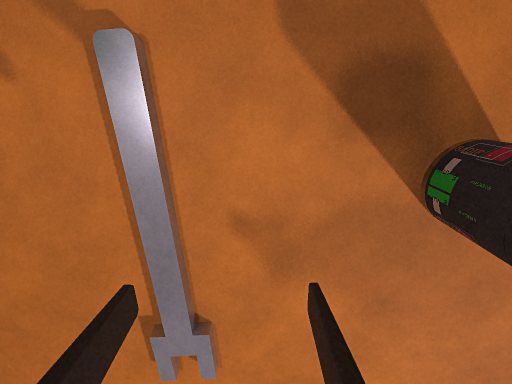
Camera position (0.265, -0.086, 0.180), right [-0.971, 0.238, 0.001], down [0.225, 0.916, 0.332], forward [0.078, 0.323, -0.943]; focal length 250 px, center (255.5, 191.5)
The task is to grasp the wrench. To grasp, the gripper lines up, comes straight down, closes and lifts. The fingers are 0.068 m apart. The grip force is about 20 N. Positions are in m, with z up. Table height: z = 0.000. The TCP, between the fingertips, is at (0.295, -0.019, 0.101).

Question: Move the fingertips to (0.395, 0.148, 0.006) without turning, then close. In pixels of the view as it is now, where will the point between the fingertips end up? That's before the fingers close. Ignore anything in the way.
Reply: (184, 377)

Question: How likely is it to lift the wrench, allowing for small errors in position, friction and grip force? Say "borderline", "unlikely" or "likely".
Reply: unlikely
